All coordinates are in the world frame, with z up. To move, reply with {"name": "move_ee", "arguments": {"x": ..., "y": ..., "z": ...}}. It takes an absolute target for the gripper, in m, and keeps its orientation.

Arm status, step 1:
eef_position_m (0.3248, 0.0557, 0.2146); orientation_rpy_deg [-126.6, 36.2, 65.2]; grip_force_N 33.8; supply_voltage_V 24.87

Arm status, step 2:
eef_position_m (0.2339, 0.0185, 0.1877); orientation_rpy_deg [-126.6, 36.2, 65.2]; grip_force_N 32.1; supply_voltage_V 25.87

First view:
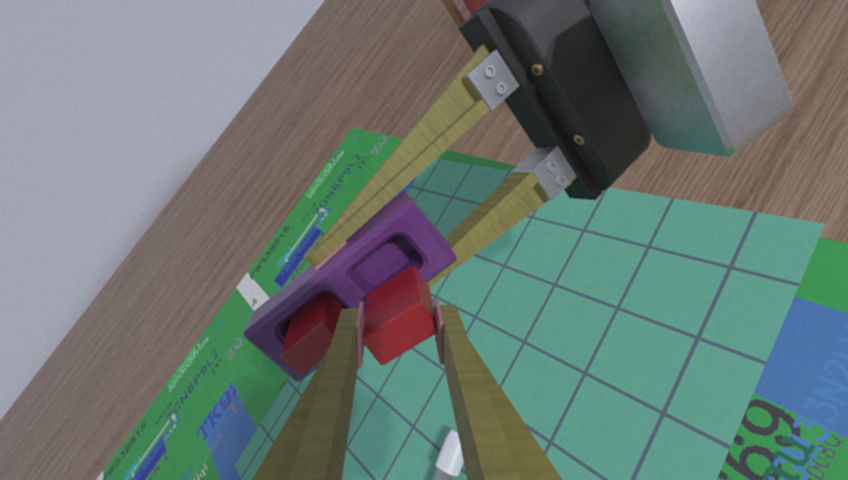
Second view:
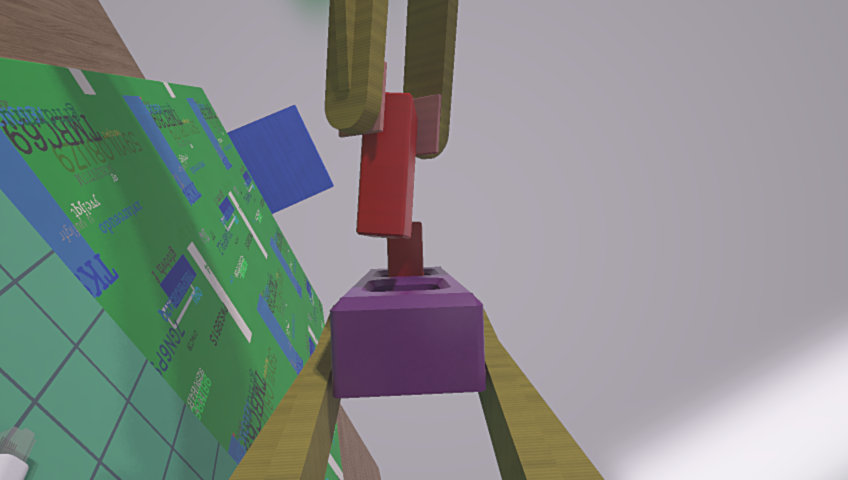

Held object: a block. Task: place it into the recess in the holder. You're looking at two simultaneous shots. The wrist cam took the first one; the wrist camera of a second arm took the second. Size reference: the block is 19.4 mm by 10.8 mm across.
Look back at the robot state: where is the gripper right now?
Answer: (0.2339, 0.0185, 0.1877)
